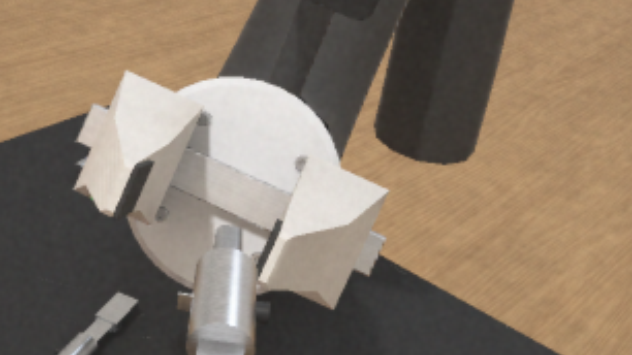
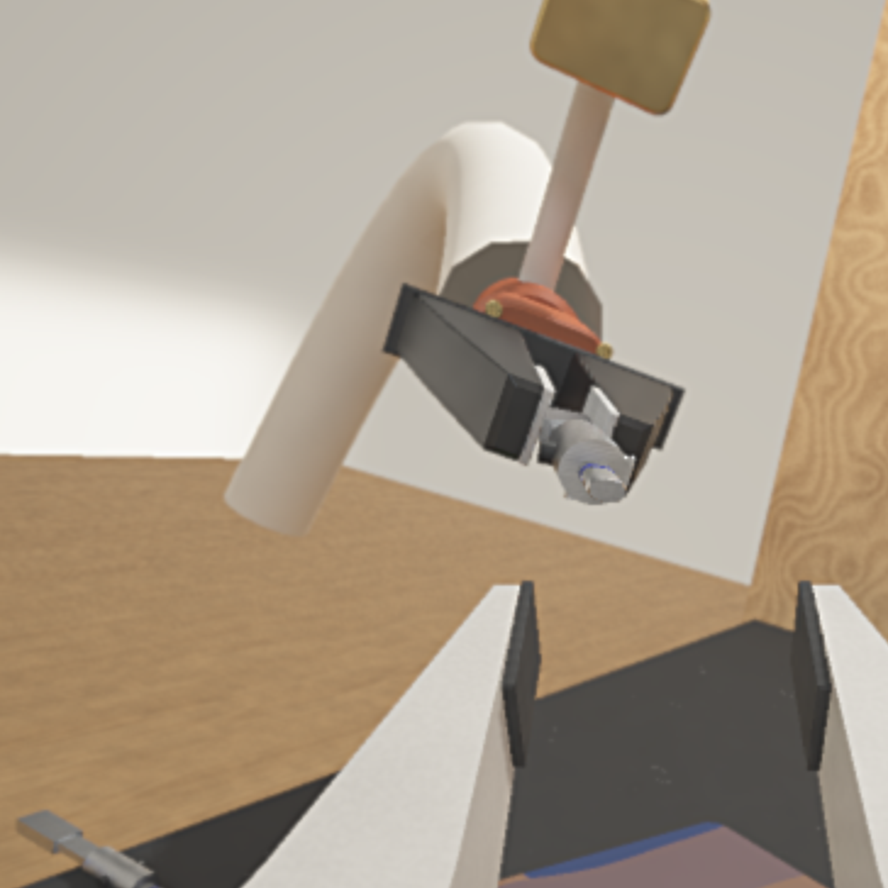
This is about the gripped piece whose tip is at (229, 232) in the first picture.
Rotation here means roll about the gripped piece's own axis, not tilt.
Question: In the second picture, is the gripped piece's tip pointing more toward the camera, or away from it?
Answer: toward
